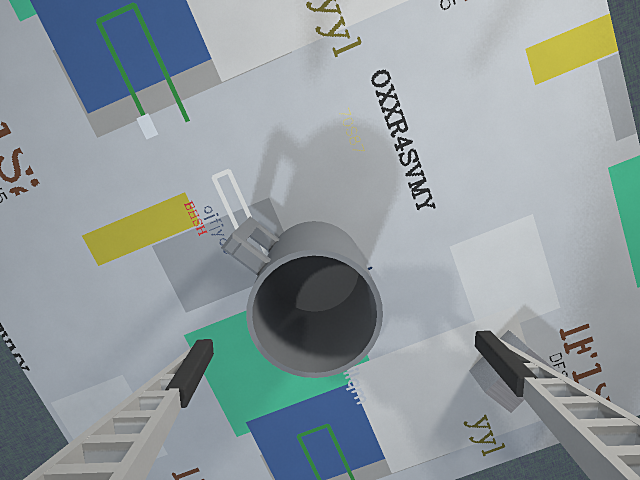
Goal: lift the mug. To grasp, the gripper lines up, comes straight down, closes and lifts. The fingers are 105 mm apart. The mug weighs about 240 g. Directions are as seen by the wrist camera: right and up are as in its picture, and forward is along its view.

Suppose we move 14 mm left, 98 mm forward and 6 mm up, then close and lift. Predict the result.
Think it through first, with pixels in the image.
Open fingertips: [233, 297] and [394, 292]
Their height above the table: 73 mm
Way in: clear.
The fingers overlap it by 27 mm from their tips.
Width at the pads: 79 mm
Once gripped, the pads press on it about 10° from head-on.
Weight: about 240 g
Center of mass: [308, 280], 1 mm horizontally from the middle of where it's gripped
The pads can hold that.
Answer: It's held firmly, and lifts cleanly.
